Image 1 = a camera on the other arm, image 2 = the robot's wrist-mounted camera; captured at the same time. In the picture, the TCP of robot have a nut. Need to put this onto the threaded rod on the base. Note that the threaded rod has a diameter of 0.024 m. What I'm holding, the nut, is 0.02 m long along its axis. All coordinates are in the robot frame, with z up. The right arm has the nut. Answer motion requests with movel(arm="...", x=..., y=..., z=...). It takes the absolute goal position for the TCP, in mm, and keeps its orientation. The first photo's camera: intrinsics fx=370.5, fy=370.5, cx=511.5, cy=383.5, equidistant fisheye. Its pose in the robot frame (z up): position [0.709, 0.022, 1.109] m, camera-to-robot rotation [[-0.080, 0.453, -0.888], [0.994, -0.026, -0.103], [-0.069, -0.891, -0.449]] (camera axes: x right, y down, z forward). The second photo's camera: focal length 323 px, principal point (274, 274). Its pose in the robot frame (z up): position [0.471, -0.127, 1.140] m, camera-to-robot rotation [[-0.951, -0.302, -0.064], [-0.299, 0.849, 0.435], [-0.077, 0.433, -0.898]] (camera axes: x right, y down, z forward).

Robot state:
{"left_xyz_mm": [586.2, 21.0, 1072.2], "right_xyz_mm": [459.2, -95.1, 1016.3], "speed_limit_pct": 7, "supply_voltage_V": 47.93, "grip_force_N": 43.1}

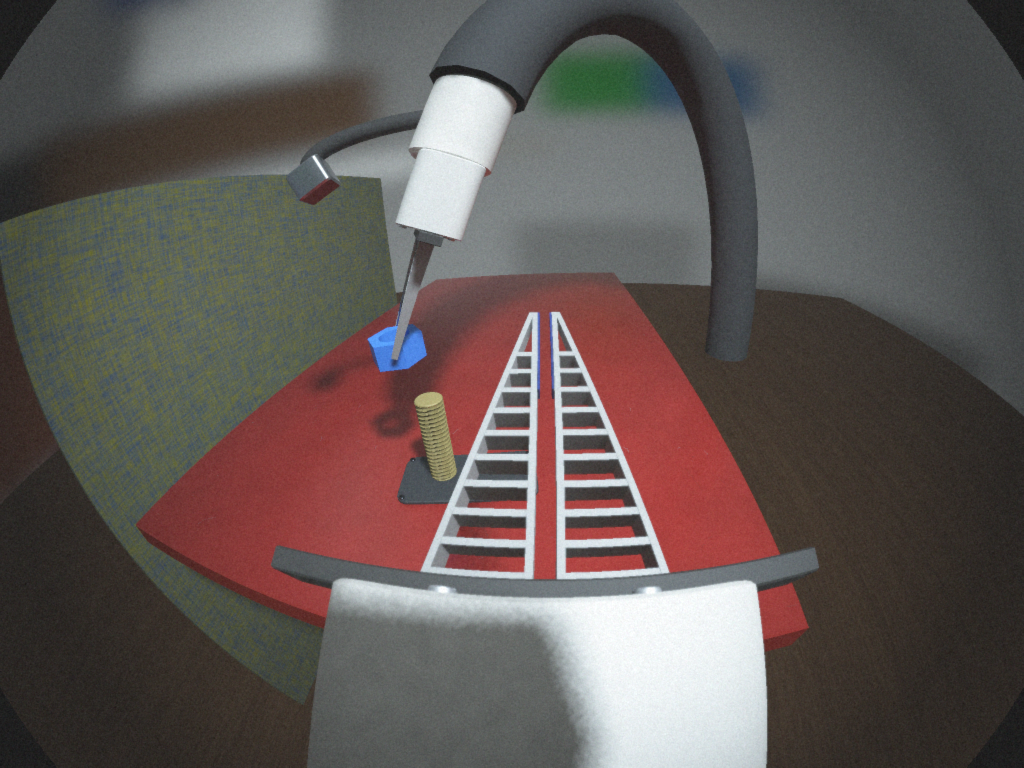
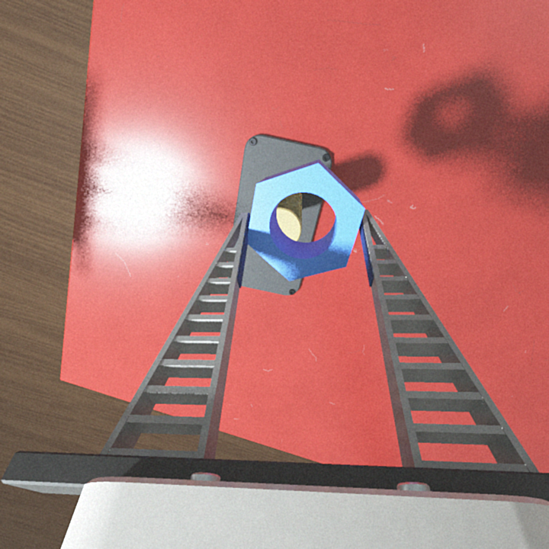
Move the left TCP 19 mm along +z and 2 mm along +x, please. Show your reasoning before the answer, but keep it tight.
Now at [586.2, 21.0, 1072.2]
Move by [2.0, 0.0, 19.0]
x: 586.2 + 2.0 = 588.2
y: 21.0 + 0.0 = 21.0
z: 1072.2 + 19.0 = 1091.2
Final answer: movel(arm="left", x=588.2, y=21.0, z=1091.2)
